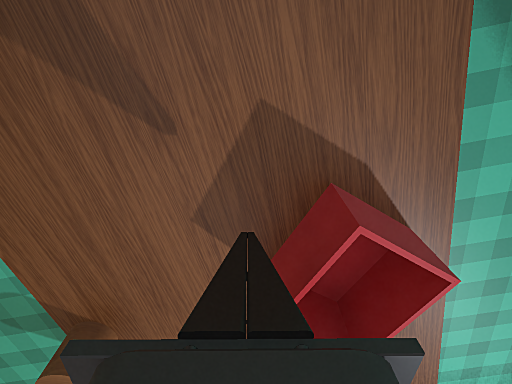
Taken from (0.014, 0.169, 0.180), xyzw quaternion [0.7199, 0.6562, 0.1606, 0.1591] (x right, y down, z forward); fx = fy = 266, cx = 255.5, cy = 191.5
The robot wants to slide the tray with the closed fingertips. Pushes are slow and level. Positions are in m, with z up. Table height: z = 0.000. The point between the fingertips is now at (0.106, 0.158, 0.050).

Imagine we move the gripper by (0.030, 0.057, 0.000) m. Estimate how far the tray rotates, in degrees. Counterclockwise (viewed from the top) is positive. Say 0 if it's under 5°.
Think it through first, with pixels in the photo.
The push goes from (247, 236) to (342, 267).
In the photo, it goes mostly right.
The center of mass is at (342, 269). Projected to the push's height, it's at (355, 297).
The push's line passes above the center of mass.
Pushing right, above the center of mass, turns it clockwise.
Answer: -11

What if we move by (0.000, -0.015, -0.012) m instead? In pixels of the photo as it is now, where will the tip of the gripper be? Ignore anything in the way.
(223, 227)

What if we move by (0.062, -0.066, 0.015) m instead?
(156, 336)

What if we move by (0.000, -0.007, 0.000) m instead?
(236, 237)

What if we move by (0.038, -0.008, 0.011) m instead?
(241, 299)

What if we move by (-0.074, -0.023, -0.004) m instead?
(184, 109)

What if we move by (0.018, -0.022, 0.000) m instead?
(215, 262)
